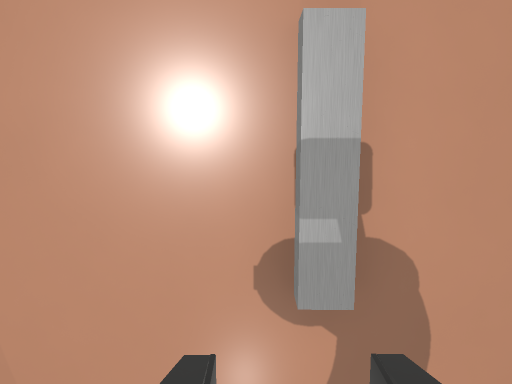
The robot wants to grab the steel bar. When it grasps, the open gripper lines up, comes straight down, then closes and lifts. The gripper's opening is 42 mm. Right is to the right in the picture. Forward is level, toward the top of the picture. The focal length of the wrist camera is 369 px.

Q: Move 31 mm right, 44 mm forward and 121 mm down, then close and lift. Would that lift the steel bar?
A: Yes.
